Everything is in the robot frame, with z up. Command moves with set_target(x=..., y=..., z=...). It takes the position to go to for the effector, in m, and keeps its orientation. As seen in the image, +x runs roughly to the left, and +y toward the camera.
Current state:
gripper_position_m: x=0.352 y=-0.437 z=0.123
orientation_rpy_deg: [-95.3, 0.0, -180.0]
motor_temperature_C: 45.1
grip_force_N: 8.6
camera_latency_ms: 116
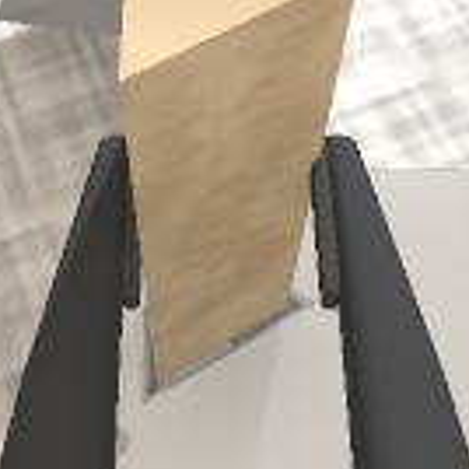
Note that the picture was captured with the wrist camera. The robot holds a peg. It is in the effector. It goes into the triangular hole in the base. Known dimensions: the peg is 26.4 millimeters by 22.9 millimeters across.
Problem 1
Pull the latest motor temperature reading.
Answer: 45.1 C
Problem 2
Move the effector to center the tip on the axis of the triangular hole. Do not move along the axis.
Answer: set_target(x=0.352, y=-0.438, z=0.123)
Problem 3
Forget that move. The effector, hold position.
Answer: set_target(x=0.352, y=-0.437, z=0.123)
